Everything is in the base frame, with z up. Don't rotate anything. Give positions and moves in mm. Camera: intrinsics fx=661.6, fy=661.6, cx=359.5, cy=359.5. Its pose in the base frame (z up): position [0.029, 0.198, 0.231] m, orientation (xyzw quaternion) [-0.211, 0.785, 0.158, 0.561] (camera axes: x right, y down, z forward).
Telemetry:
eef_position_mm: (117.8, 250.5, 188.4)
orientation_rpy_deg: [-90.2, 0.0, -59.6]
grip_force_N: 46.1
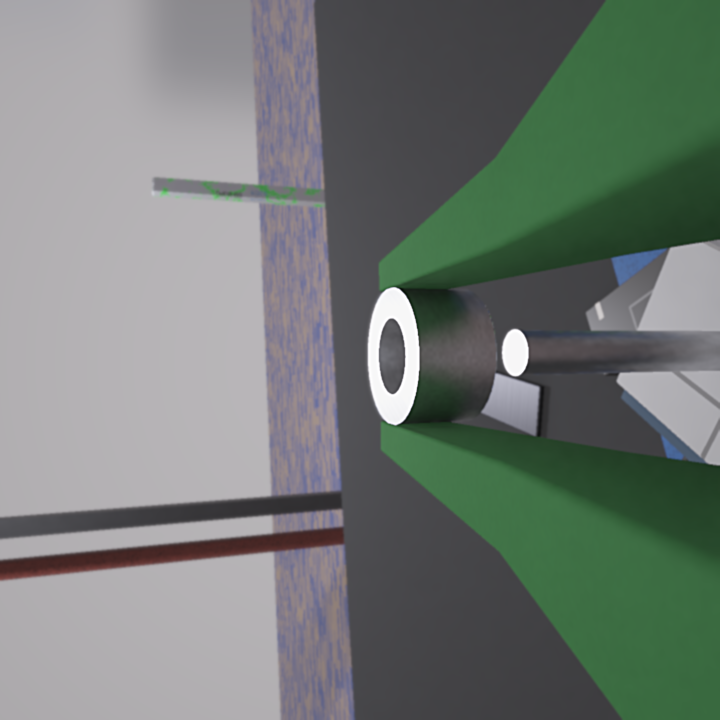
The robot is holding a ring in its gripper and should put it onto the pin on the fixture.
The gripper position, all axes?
(117.8, 250.5, 188.4)
